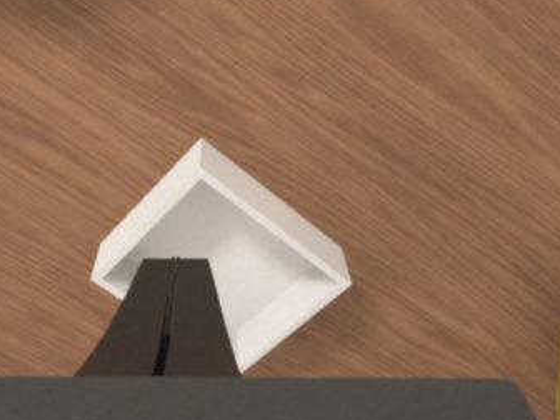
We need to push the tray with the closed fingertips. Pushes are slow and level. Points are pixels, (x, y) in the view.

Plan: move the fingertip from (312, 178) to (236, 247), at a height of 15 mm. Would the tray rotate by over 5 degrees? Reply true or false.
false
